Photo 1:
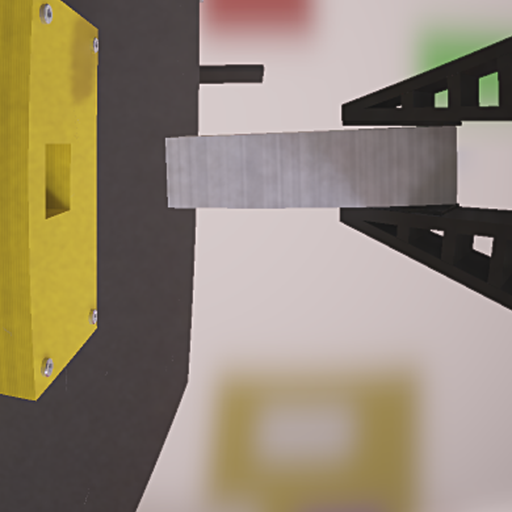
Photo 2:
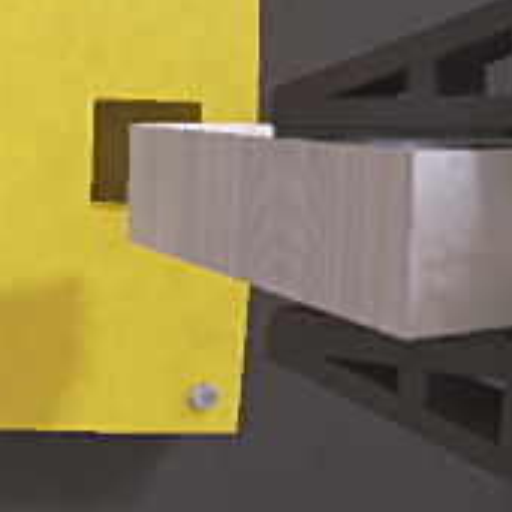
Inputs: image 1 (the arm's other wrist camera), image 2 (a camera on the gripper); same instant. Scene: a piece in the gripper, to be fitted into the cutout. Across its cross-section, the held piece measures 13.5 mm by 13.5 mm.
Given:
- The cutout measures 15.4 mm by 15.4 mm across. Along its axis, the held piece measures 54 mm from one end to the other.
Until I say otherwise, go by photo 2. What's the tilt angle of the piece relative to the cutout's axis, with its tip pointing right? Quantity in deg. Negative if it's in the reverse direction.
-12.4
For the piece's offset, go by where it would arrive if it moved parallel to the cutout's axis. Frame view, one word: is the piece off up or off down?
down
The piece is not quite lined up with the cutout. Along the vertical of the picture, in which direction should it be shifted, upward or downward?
Upward
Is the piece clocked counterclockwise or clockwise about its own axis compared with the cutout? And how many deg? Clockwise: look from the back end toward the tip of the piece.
2.1° counterclockwise
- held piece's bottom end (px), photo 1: (178, 169)
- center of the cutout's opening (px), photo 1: (58, 179)
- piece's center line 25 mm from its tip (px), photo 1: (301, 167)
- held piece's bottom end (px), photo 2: (181, 181)
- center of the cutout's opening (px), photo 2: (146, 155)
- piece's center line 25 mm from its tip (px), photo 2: (289, 203)
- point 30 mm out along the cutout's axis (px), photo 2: (197, 160)
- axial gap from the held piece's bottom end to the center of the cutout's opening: 25.7 mm
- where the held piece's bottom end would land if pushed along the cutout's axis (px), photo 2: (140, 173)
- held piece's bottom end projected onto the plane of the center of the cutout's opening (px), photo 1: (59, 167)
